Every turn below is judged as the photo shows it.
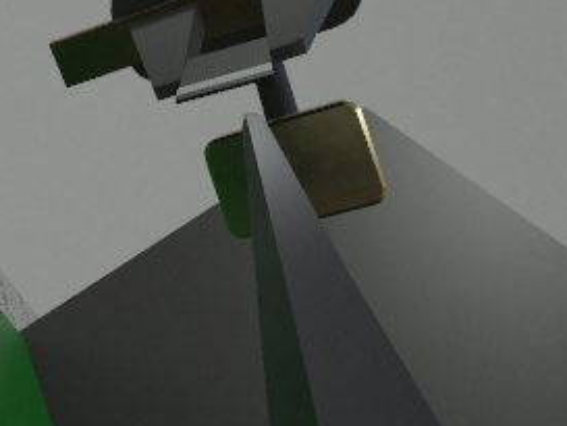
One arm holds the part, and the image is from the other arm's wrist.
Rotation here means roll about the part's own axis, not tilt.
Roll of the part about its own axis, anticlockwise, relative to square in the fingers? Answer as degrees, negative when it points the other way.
-2
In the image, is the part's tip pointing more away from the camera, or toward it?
toward
